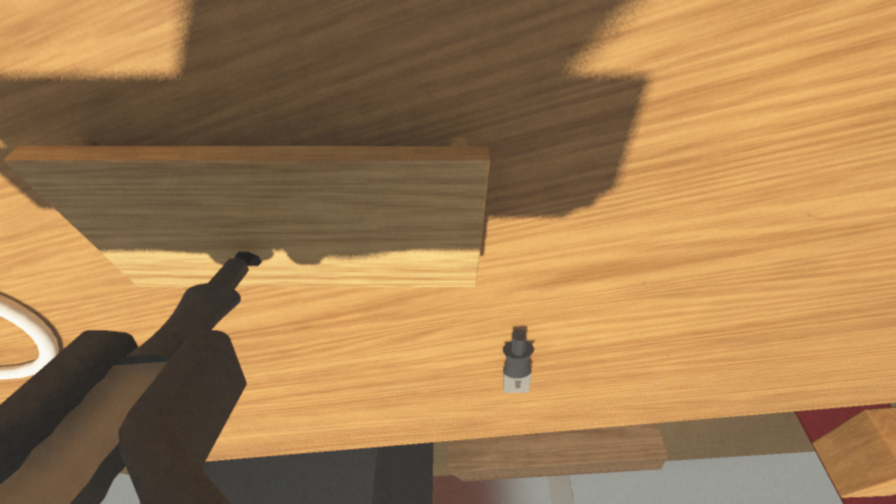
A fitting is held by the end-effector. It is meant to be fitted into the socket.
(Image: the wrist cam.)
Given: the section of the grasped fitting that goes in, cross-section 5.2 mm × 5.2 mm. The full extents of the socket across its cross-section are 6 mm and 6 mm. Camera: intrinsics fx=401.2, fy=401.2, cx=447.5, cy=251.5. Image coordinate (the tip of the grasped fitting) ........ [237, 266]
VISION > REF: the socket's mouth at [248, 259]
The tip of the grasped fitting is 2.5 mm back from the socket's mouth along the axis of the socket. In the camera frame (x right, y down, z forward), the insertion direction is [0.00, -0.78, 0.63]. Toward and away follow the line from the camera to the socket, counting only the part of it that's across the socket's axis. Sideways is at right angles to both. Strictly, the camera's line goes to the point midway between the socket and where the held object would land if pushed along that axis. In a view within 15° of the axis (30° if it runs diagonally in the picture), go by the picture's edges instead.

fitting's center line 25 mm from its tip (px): [178, 338]
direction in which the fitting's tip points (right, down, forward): [0.00, -0.51, 0.86]
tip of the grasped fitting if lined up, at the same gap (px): [245, 267]
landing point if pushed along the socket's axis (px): [241, 258]
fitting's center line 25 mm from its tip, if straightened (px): [198, 364]

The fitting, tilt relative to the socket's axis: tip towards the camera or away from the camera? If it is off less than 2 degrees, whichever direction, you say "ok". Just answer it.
away

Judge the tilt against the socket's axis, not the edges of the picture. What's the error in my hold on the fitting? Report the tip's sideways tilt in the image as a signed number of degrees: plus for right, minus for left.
11°

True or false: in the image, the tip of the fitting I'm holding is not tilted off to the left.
True

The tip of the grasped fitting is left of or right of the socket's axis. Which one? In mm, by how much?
1.6 mm left

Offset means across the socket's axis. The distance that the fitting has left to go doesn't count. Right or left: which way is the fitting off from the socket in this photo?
It's off to the left.
